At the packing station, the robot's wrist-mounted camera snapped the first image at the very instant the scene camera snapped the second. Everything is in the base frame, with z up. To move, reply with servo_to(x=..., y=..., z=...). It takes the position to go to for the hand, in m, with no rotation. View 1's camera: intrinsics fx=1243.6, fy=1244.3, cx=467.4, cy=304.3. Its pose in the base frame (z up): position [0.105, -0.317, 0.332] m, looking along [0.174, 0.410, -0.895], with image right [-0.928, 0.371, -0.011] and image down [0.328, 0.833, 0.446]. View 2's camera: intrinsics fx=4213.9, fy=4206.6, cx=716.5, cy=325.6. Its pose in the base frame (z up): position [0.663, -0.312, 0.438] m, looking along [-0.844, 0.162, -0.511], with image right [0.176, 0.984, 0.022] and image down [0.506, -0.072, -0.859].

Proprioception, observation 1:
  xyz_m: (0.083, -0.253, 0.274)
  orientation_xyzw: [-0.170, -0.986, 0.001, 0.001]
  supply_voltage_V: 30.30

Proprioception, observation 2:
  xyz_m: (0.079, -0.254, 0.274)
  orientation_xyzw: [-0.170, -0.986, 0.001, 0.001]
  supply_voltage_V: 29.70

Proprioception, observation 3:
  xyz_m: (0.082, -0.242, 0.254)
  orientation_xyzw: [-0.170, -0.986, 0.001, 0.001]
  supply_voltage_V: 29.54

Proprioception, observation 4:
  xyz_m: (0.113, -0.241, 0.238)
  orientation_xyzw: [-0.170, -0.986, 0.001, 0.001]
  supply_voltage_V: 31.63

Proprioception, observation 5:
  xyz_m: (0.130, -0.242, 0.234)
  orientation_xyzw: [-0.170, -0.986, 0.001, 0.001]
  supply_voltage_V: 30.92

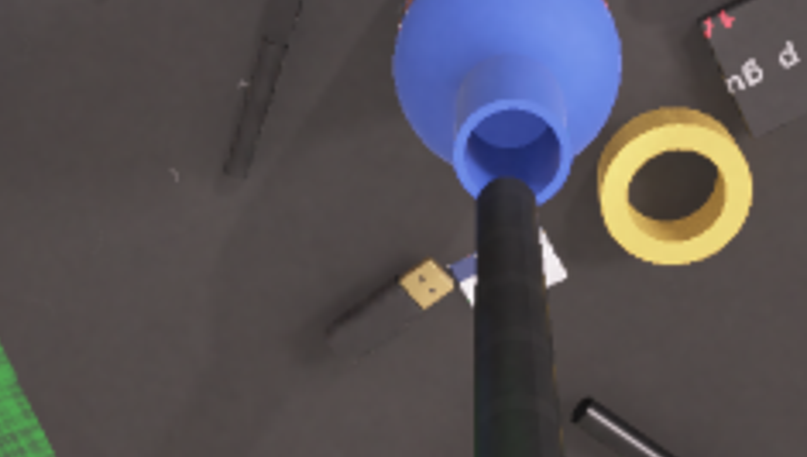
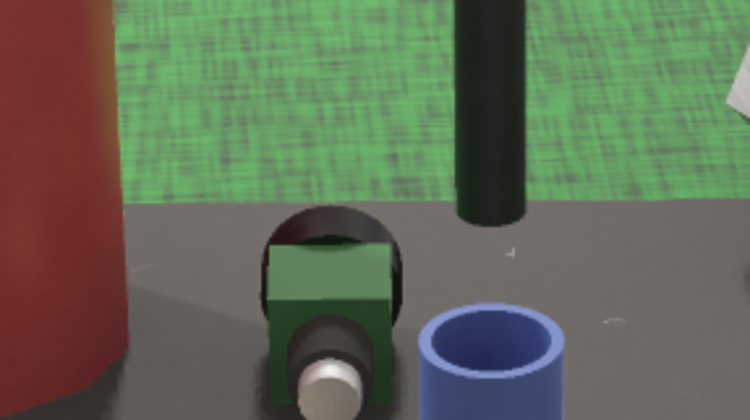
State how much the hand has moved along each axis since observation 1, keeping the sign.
(0.047, 0.011, -0.040)
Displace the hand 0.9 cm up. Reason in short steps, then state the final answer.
Now at (0.130, -0.242, 0.234)
Move by (0.000, 0.000, 0.009)
x: 0.130 + 0.000 = 0.130
y: -0.242 + 0.000 = -0.242
z: 0.234 + 0.009 = 0.243
Answer: servo_to(x=0.130, y=-0.242, z=0.243)
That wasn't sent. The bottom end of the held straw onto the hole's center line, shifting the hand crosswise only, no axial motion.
servo_to(x=0.128, y=-0.242, z=0.234)
